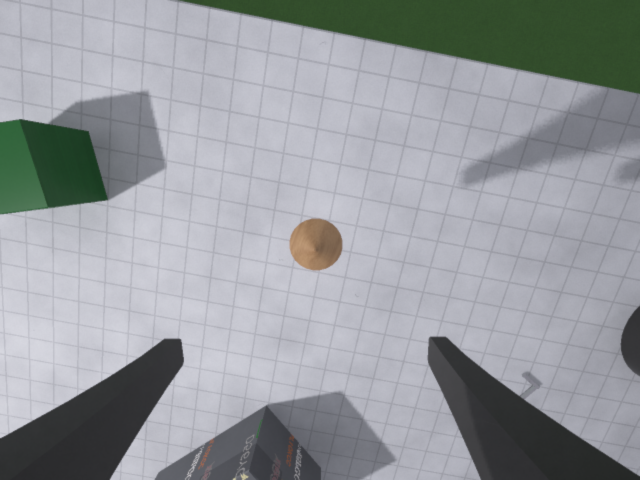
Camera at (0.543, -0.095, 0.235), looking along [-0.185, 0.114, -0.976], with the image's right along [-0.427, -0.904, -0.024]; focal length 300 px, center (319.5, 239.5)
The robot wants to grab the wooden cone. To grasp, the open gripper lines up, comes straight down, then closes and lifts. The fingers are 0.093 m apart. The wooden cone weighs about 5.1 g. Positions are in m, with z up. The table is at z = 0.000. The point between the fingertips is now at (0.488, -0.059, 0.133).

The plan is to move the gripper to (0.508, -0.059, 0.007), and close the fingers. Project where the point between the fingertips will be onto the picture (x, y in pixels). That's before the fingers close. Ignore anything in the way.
(304, 235)

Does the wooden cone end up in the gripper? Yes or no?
No
